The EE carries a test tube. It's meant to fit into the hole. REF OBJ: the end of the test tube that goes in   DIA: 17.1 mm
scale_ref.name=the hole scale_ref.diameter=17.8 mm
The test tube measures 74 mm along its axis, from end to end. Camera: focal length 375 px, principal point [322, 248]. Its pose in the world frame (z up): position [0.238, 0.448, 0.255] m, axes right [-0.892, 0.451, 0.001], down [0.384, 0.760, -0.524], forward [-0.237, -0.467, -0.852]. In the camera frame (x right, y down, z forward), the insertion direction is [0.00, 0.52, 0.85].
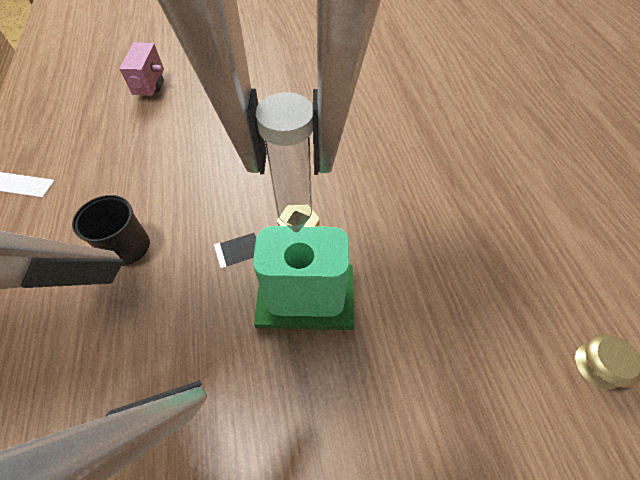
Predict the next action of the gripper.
It's lined up and straight, so push it straight in.

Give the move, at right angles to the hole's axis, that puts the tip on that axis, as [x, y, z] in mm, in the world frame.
[0.0, 0.0, 0.0]

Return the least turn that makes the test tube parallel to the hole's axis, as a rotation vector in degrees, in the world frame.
[0, 0, 0]

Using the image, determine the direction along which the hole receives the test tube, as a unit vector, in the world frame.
[0.00, 0.00, -1.00]

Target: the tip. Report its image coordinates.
[296, 229]

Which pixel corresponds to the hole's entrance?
[299, 255]

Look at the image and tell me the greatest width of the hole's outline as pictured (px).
31 px

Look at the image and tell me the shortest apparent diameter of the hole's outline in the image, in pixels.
26 px

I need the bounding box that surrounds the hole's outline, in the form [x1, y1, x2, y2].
[283, 242, 314, 268]

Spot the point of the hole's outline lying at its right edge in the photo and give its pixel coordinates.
[314, 253]

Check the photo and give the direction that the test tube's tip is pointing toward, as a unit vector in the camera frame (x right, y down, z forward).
[0.00, 0.52, 0.85]

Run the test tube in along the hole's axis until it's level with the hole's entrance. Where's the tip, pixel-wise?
[299, 255]

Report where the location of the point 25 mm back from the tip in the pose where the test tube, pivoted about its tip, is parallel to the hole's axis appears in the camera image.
[293, 198]

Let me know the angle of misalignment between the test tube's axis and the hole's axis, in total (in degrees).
0°
